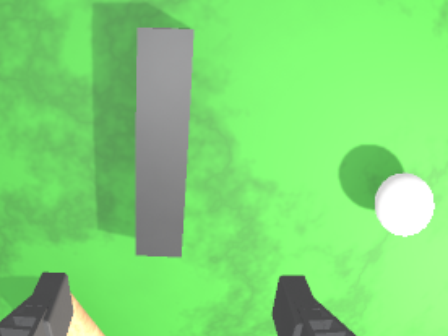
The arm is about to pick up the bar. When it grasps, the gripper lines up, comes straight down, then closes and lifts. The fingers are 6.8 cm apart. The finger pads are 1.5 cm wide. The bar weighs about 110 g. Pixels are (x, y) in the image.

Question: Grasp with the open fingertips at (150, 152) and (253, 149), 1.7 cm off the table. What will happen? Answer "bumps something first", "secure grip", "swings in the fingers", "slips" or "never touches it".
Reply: bumps something first
